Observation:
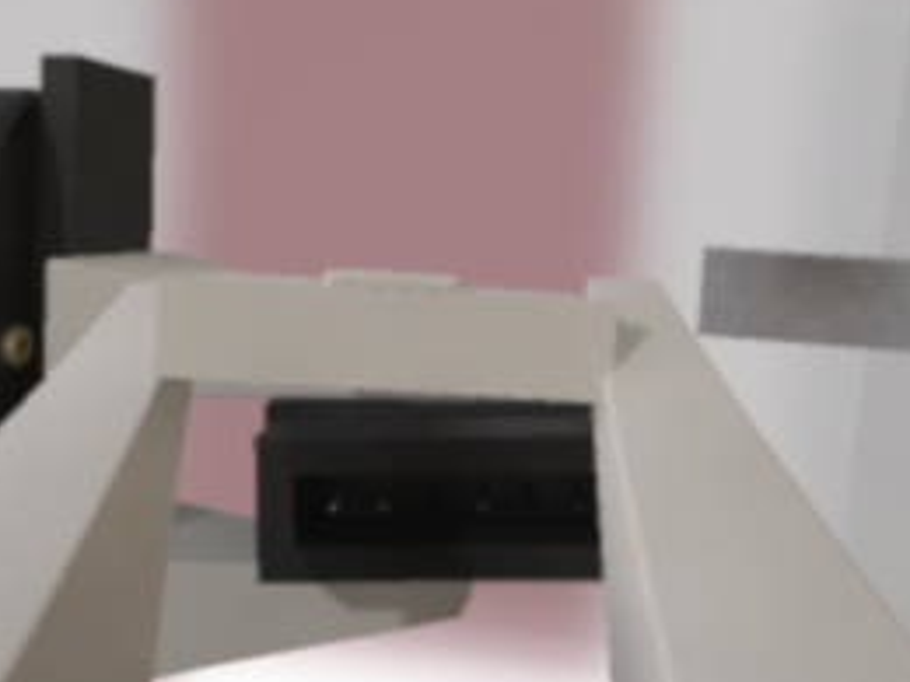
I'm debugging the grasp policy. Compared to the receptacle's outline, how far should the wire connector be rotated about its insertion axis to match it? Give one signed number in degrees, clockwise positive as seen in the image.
-4°
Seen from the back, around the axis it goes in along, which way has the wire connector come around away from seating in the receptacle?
Clockwise
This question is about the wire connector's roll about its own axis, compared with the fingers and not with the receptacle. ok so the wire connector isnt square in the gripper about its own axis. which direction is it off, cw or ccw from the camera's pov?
cw
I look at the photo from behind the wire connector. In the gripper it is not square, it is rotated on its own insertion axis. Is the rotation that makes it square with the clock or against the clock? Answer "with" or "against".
against
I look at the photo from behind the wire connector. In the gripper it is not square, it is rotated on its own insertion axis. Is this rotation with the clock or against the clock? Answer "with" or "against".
with
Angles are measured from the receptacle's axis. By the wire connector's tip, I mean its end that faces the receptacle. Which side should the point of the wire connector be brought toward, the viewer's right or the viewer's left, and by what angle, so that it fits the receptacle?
The viewer's right, 3°
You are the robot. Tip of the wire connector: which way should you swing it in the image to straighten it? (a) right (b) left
a
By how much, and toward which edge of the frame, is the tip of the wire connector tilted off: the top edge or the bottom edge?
2° toward the bottom edge
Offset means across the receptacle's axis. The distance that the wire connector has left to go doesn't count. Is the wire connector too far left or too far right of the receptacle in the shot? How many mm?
Left, 7 mm
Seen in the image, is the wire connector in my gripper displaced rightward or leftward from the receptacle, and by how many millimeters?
Leftward, 7 mm
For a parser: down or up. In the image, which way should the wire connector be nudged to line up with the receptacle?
down
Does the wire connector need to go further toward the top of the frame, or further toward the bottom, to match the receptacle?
Further toward the bottom
